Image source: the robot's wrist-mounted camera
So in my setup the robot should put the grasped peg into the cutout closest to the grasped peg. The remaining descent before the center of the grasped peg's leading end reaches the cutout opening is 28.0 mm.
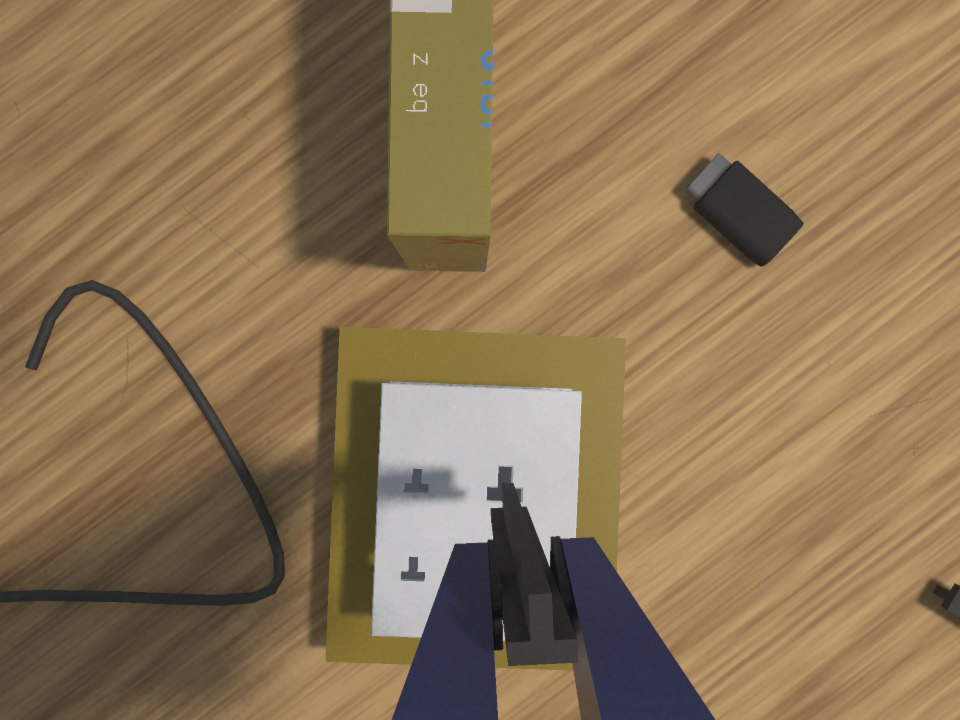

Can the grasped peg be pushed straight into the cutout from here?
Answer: Not yet. Twist the grasped peg 4.9° clockwise, as seen from its back end. Then guide it straight in.
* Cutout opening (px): (504, 484)
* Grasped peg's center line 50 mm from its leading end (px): (521, 551)
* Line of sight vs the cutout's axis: 10.6°
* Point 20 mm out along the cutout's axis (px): (507, 496)
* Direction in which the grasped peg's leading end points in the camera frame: [-0.01, 0.01, 1.00]
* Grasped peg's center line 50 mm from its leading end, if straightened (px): (521, 551)
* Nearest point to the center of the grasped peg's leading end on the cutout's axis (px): (509, 502)
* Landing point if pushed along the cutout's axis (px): (503, 483)
